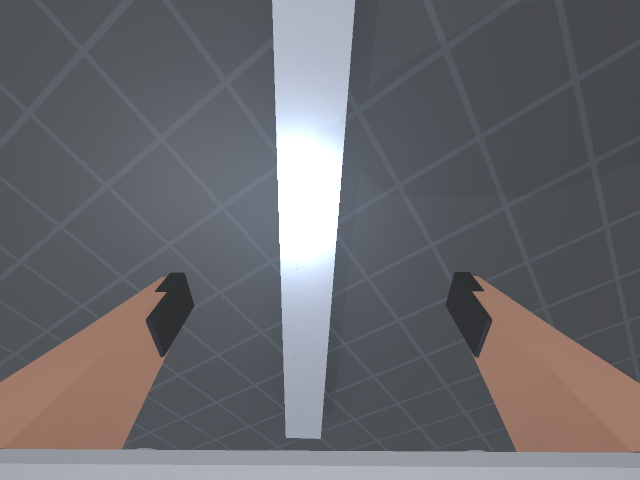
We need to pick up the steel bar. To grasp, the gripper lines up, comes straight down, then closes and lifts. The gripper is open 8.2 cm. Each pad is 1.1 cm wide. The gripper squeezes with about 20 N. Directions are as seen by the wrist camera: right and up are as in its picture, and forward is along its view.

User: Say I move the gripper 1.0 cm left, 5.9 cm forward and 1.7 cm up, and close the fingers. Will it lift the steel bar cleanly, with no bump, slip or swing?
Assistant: No.
